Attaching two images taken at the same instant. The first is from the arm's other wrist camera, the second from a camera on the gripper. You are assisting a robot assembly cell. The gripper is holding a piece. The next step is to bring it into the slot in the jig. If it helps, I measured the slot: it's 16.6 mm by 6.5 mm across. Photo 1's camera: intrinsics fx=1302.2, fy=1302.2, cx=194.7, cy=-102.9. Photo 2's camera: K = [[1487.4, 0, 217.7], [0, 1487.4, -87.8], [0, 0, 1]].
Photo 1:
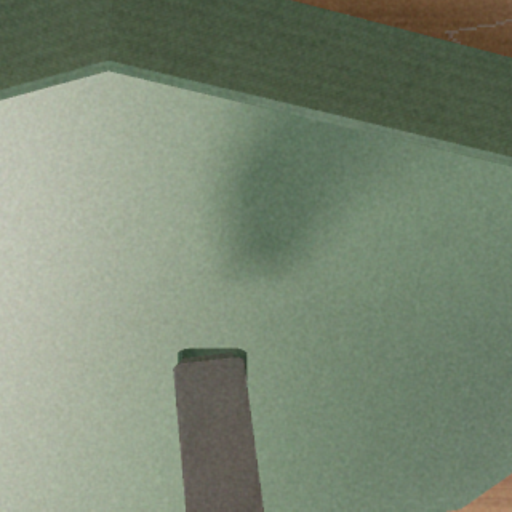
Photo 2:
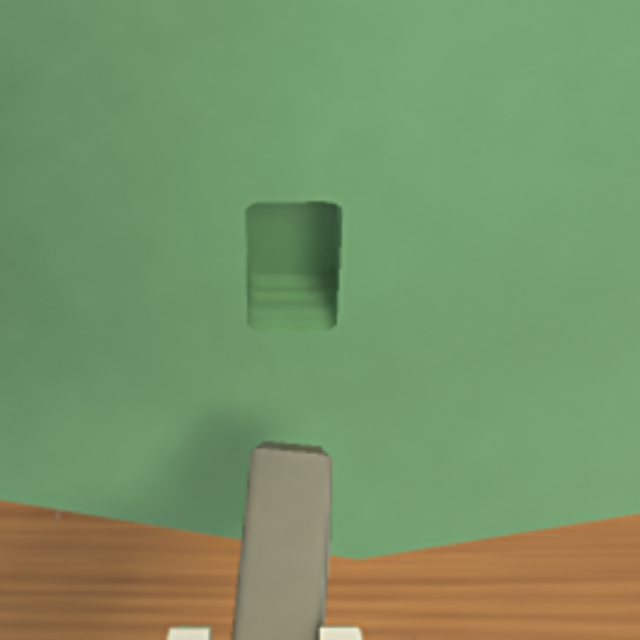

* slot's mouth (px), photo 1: (213, 388)
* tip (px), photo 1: (210, 397)
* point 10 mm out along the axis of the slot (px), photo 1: (213, 495)
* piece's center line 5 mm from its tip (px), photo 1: (217, 456)
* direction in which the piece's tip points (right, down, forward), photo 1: [-0.10, -0.67, 0.74]
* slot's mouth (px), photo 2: (292, 270)
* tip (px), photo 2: (293, 483)
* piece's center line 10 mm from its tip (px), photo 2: (281, 627)
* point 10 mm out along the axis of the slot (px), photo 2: (296, 406)
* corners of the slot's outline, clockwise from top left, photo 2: (243, 202), (343, 201), (336, 331), (247, 331)
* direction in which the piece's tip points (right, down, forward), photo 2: [0.12, -0.74, 0.67]
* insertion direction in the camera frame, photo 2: [0.01, -0.71, 0.71]
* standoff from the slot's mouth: 7.9 mm
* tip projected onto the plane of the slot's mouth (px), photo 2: (290, 381)
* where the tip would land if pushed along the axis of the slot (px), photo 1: (210, 308)
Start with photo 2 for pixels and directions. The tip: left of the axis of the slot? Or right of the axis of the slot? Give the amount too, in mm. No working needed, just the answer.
left, 0.4 mm
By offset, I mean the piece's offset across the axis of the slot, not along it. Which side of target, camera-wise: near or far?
Far.
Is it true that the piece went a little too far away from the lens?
Yes
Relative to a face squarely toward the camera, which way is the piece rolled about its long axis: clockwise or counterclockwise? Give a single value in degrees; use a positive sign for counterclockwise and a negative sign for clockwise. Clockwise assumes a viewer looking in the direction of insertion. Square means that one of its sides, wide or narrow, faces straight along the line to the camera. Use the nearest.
2
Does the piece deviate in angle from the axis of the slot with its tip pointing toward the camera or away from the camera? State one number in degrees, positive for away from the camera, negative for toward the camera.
-3
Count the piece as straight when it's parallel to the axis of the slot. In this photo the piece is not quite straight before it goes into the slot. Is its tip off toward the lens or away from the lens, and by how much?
Toward the lens, 3°
